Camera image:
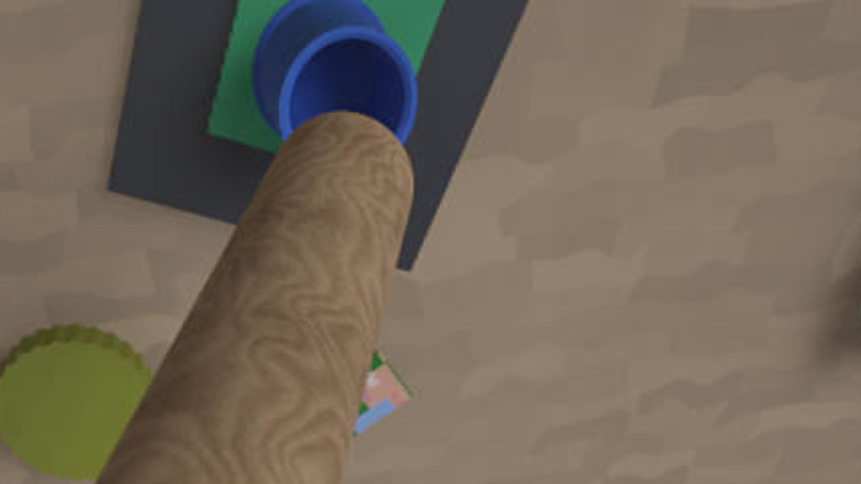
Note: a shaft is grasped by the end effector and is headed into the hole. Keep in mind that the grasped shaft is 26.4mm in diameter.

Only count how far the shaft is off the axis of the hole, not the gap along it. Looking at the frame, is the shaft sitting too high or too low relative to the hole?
Too low

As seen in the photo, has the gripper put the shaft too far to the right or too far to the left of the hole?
It has put it too far to the left.

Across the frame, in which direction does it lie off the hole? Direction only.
left

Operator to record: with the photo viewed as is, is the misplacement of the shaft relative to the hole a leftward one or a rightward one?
Leftward

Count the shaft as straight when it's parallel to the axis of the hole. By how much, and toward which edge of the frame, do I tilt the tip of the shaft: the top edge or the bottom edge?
5° toward the bottom edge

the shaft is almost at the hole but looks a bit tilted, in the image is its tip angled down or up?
its tip is angled up.

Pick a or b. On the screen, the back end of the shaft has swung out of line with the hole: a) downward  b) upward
a

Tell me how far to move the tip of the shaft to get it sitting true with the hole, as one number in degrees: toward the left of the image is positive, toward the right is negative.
21°

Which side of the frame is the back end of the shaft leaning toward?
Left

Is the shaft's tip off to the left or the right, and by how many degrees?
The right, 21°
